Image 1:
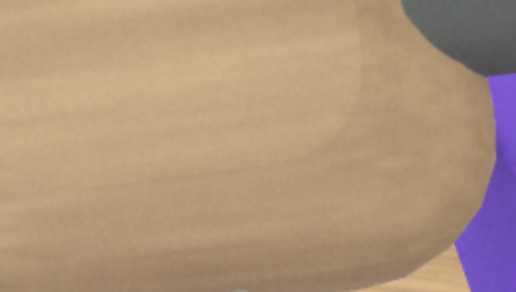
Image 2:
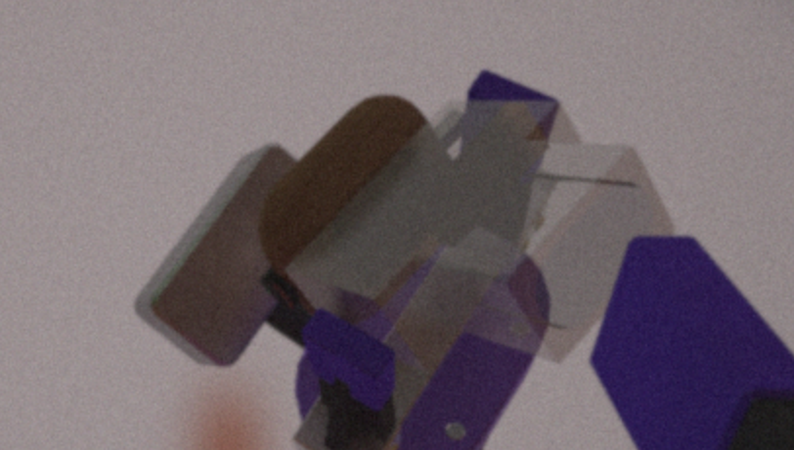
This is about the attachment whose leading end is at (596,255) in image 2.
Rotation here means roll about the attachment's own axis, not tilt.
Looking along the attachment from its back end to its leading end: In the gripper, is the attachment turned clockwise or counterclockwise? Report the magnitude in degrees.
counterclockwise, 7°
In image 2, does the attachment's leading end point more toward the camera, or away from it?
toward
